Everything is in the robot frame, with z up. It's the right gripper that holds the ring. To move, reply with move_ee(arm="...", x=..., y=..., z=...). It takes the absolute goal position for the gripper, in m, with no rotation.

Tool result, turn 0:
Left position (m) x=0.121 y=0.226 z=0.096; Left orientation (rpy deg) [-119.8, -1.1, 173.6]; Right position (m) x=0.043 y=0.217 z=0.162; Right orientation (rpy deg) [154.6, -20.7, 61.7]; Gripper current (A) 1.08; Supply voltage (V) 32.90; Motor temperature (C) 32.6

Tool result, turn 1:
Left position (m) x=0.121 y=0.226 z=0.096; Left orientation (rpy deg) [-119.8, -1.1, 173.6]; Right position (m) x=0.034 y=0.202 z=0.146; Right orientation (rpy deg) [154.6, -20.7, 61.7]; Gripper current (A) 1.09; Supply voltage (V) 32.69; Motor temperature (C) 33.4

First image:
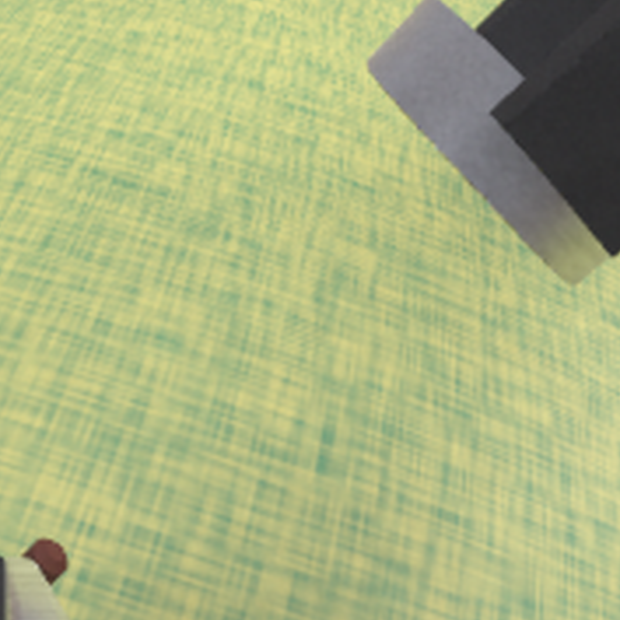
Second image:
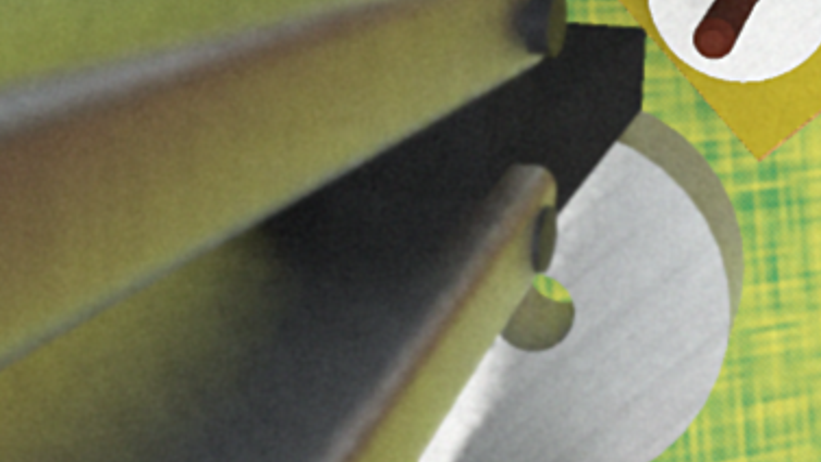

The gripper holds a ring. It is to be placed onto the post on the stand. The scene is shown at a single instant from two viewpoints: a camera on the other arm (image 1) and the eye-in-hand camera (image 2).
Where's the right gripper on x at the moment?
0.034 m
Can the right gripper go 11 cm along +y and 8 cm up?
move_ee(arm="right", x=0.034, y=0.312, z=0.226)
